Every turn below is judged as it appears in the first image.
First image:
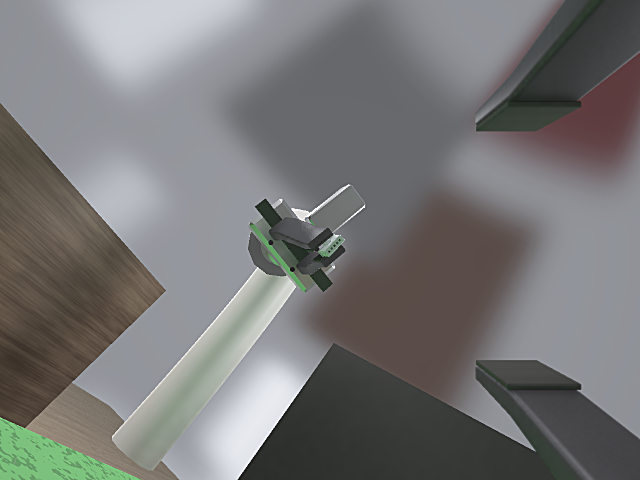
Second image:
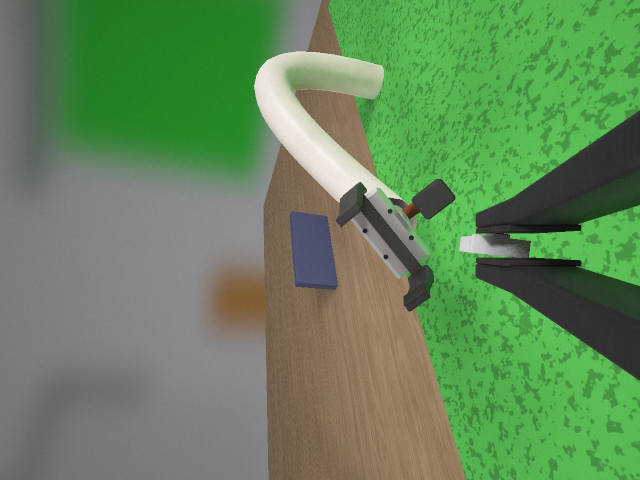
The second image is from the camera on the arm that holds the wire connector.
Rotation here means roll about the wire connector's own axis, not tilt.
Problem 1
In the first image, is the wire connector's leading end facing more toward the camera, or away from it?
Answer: Toward

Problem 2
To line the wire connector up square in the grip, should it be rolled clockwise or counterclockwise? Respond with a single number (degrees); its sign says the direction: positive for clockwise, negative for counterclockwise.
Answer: 7
